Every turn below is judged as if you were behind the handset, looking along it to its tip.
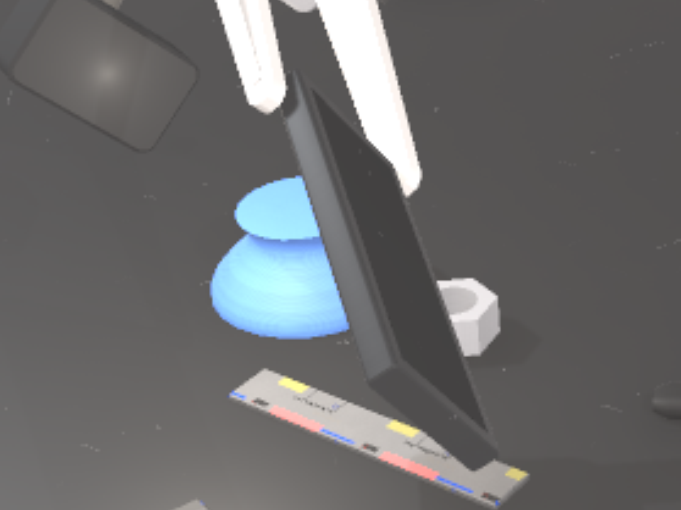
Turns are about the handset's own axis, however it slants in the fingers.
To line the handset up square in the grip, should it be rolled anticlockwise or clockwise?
clockwise

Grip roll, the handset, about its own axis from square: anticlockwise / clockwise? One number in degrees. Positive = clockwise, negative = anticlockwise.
-11
